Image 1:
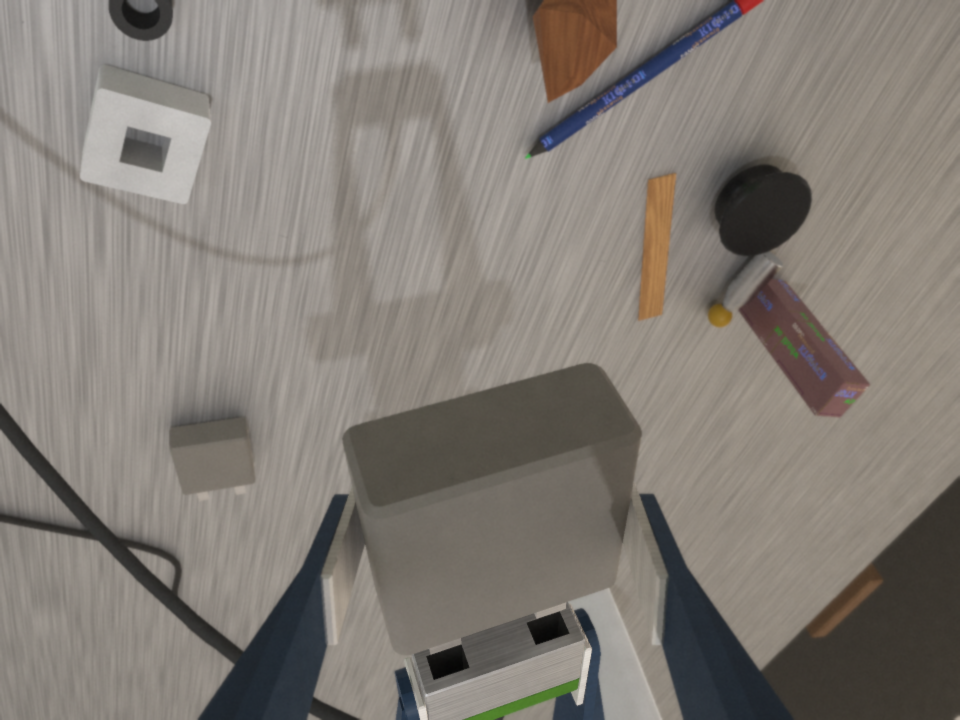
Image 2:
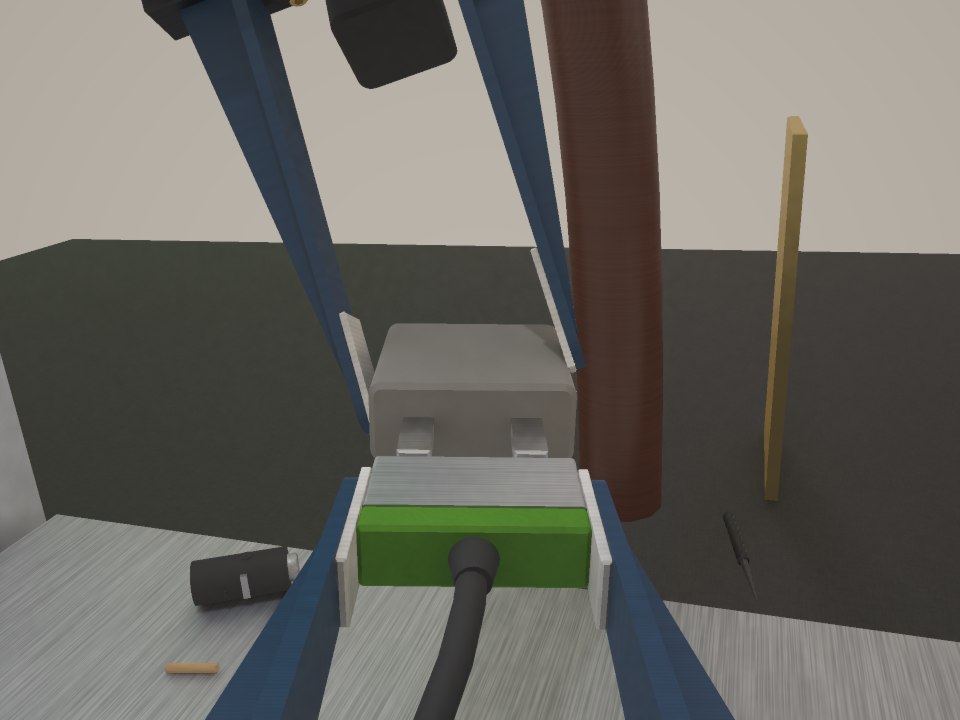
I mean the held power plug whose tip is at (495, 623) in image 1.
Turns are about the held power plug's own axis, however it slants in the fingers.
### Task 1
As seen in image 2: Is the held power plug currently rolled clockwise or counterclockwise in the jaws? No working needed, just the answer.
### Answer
clockwise
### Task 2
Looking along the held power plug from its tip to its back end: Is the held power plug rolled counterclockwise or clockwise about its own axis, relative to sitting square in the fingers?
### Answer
clockwise
